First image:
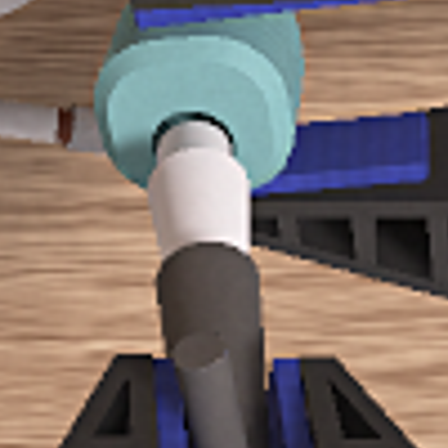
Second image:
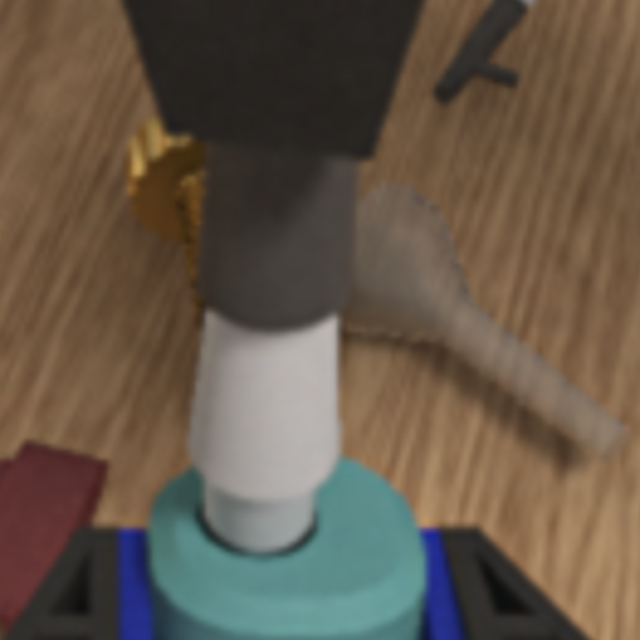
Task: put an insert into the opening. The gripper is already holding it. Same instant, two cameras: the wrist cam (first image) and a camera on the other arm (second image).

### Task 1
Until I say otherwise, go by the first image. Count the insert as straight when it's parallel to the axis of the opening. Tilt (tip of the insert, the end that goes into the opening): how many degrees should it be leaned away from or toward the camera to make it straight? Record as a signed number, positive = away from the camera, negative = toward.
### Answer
-2.8°
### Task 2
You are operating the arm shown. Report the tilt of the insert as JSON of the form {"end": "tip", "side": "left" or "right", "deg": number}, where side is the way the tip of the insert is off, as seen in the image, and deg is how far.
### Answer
{"end": "tip", "side": "left", "deg": 11.1}
